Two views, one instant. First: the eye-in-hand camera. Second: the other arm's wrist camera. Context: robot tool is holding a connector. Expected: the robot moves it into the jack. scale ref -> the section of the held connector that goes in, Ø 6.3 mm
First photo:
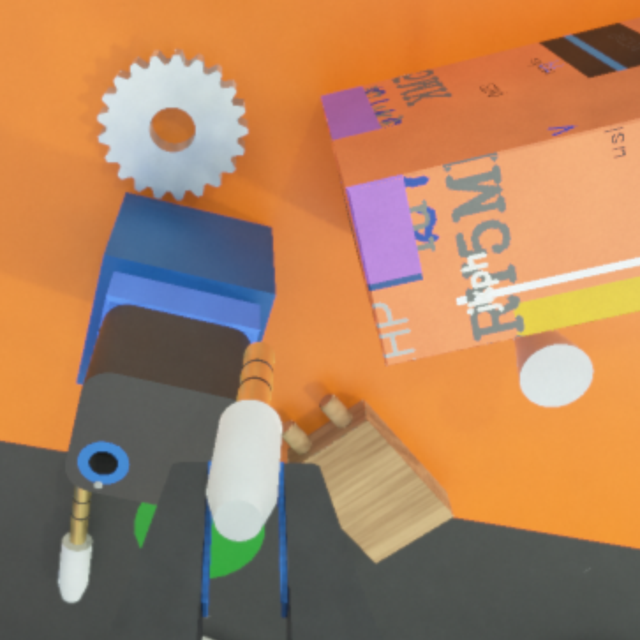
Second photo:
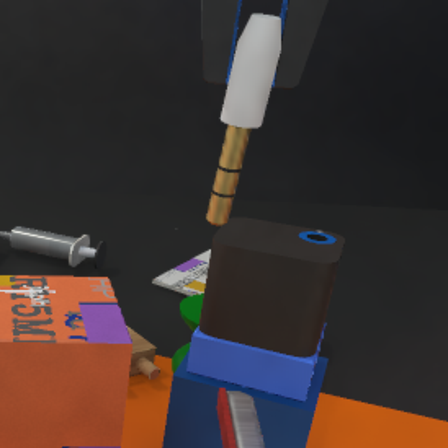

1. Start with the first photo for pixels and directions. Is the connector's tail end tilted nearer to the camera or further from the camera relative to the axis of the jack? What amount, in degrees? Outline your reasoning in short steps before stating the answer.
If it were straight, the connector would be seen about 30° from end-on
It's seen about 26° from end-on
Its tail end leans 30 - 26 = 4° nearer to the camera, so its leading end points further from the camera
Final answer: Nearer, 4°
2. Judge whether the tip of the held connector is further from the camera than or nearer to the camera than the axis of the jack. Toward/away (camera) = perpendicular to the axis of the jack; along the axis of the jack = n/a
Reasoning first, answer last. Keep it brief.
The first photo: leading end at (260, 353), jack at (103, 463)
The second photo: leading end at (216, 222), jack at (317, 237)
Let g be the gap along the axis, d the offset away from the first photo's camera, and s the offset to the right in the first photo
s ≈ 31.2 mm
In the first photo it looks -27.9 mm out along the axis: 0.61 g + 0.79 d - 0.09 s = -27.9
In the second photo it looks -0.3 mm out along the axis: 0.95 g + 0.3 d - 0.02 s = -0.3
Solving: g = 13.7 mm, d = -42.4 mm
Final answer: Nearer
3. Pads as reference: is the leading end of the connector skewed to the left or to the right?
Right
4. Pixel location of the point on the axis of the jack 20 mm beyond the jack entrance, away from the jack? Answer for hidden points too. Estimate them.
(90, 519)
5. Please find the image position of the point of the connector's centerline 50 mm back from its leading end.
(241, 493)
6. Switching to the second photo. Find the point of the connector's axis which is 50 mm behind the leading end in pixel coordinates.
(259, 45)
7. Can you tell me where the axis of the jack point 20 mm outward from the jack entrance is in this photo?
(330, 180)
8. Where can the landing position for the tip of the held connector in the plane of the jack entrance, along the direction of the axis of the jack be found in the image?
(209, 265)
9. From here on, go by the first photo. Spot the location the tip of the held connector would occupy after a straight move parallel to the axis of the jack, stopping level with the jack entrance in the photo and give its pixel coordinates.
(259, 322)
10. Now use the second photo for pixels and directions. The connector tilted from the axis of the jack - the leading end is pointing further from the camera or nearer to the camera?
Further
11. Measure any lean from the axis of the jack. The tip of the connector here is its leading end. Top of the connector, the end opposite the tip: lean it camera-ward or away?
Away
